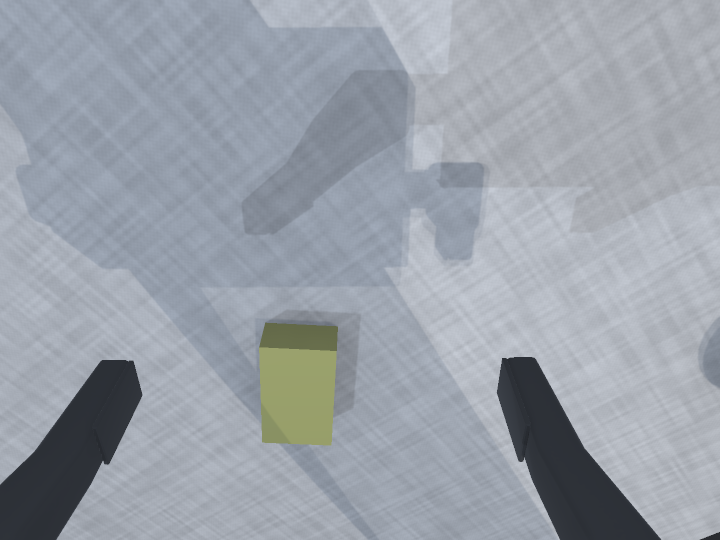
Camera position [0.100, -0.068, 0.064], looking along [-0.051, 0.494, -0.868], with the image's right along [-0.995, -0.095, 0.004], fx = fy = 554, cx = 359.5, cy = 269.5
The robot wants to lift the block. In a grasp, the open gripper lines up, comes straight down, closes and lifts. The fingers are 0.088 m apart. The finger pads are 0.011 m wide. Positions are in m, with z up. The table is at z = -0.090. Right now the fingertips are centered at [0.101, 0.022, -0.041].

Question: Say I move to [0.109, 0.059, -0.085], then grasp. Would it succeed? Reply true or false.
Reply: true

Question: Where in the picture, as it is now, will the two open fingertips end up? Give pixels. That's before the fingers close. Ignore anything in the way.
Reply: [170, 373] and [424, 372]

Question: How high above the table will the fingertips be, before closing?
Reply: 0.005 m

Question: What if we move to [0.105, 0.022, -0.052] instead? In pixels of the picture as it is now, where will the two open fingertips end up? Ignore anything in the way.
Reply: [138, 349] and [476, 346]

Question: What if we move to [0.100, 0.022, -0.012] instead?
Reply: [96, 474] and [538, 471]

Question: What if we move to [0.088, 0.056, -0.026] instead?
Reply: [186, 525] and [535, 522]
